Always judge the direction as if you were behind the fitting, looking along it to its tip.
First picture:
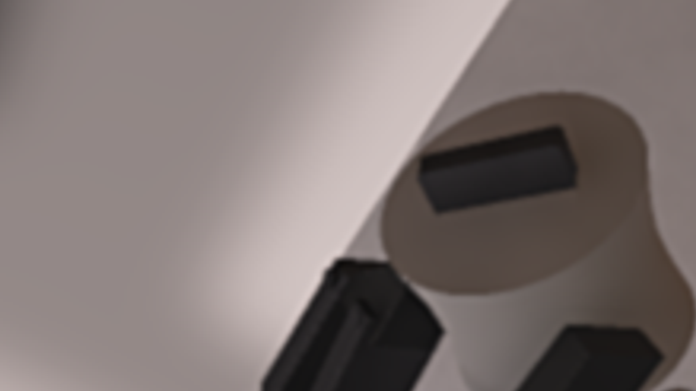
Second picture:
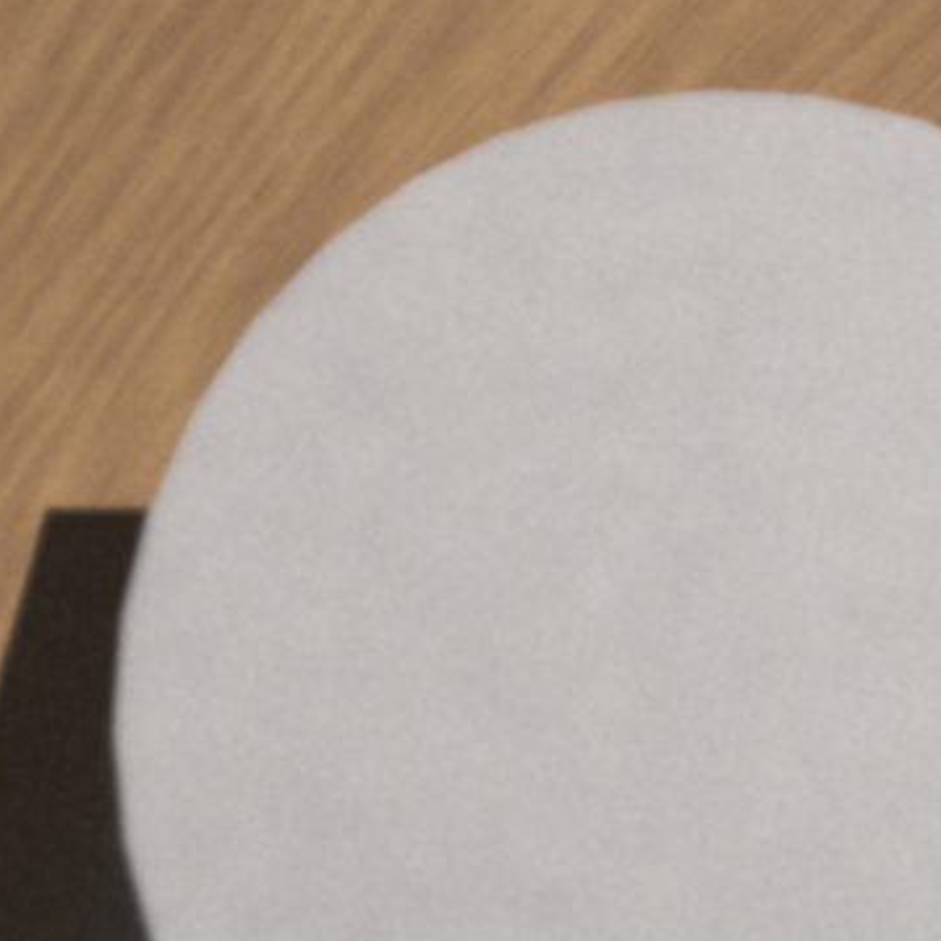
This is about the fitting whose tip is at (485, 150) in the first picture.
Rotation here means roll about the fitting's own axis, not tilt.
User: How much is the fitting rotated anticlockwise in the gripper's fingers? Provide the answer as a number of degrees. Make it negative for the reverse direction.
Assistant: 32
